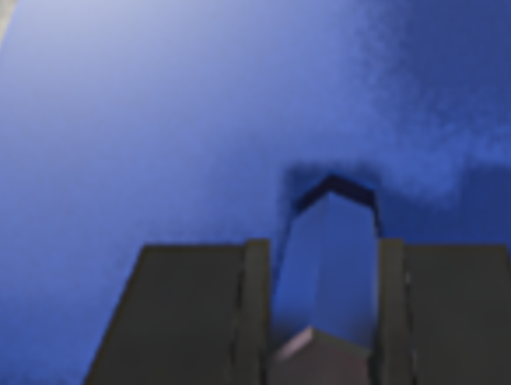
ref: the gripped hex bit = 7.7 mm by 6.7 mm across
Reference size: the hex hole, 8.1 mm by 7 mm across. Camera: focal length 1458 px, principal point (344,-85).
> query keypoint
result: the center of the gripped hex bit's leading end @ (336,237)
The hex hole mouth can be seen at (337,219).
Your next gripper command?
It's lined up and straight, so push it straight in.
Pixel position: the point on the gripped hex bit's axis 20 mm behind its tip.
(328,308)
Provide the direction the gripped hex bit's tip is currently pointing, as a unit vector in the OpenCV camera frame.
[0.02, -0.03, 1.00]
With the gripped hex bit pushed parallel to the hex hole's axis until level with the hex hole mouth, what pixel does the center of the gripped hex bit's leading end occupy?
(337,219)
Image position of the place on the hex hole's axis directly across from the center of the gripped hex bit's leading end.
(336,237)
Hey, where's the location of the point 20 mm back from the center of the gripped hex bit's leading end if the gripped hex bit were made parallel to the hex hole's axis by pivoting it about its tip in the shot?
(328,308)
